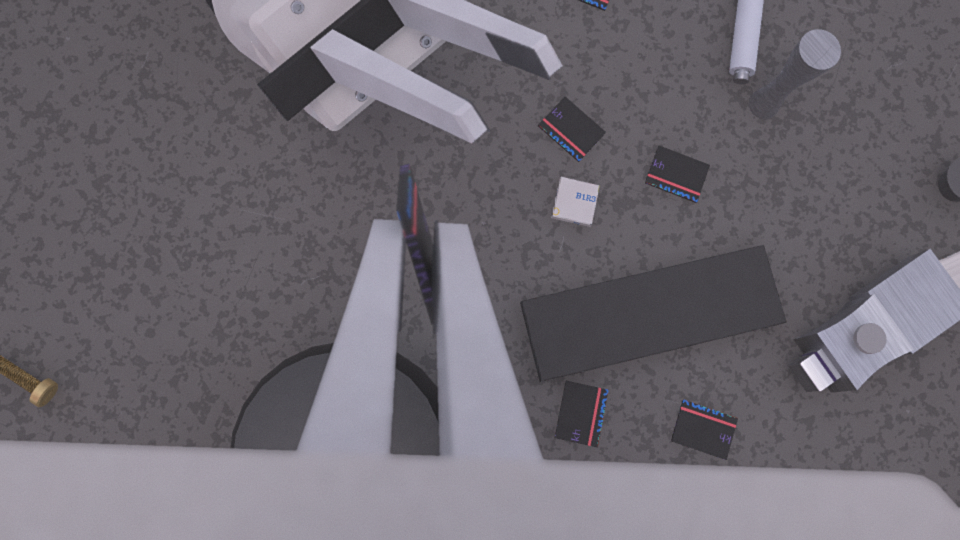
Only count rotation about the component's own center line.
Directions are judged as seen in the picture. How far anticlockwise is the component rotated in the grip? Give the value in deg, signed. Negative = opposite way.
19
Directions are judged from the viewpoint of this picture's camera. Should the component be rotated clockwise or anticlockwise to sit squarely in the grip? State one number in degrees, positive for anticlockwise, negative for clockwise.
-19
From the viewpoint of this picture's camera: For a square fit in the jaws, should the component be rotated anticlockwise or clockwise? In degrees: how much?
19° clockwise
